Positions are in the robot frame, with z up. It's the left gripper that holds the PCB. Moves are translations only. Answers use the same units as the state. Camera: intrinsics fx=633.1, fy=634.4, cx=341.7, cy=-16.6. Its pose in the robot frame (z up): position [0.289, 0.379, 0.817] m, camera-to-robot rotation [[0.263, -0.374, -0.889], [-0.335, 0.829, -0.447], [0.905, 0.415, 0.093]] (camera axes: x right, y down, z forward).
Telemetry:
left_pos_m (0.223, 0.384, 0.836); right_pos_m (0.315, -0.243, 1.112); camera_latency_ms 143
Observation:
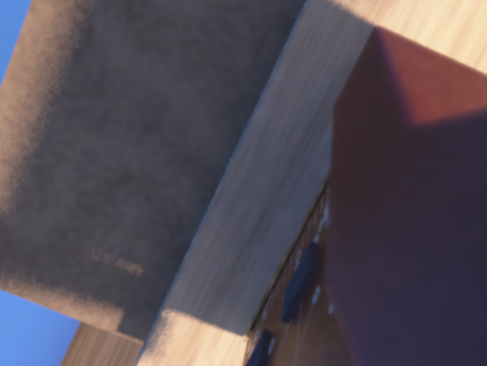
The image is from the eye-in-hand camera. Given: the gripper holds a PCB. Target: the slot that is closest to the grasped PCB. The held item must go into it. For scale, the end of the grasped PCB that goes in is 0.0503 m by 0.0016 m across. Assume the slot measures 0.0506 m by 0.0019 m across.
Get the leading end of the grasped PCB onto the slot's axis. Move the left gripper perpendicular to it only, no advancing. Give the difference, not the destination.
(0.000, 0.000, 0.000)
